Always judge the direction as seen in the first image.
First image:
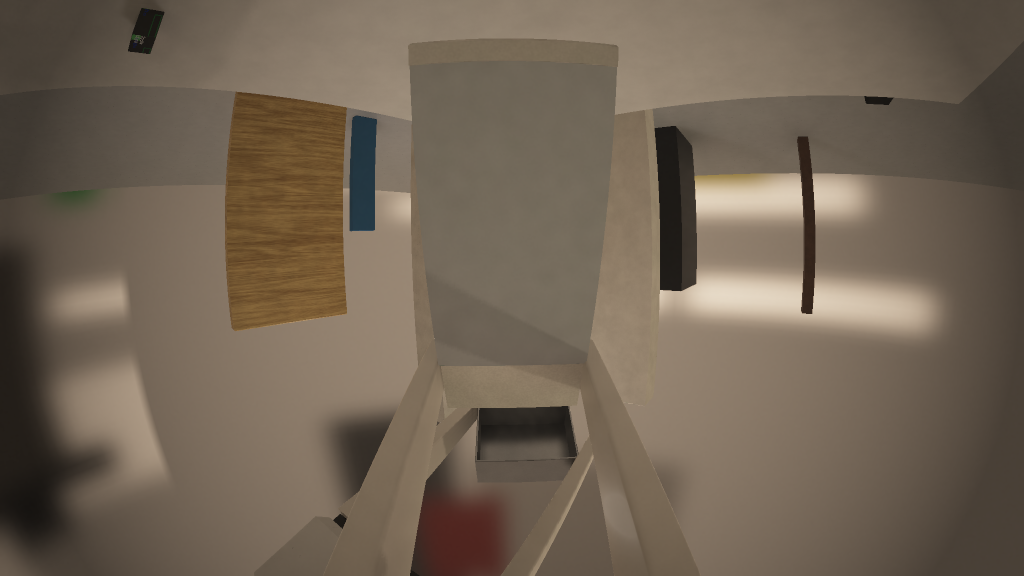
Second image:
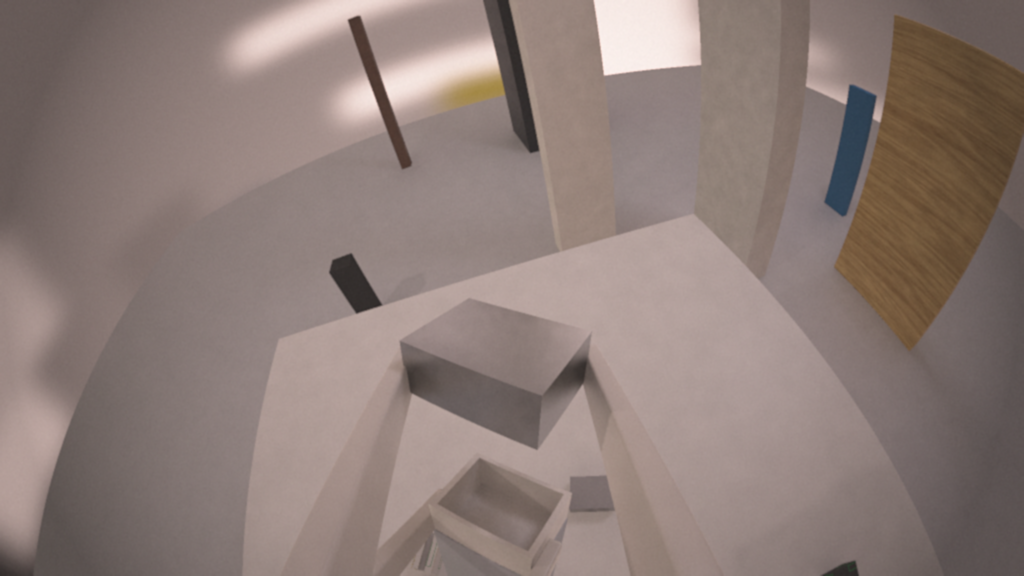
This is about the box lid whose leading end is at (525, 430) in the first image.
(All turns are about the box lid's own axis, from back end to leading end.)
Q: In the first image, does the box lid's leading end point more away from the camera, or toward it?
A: Toward
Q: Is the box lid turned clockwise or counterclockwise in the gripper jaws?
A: Counterclockwise
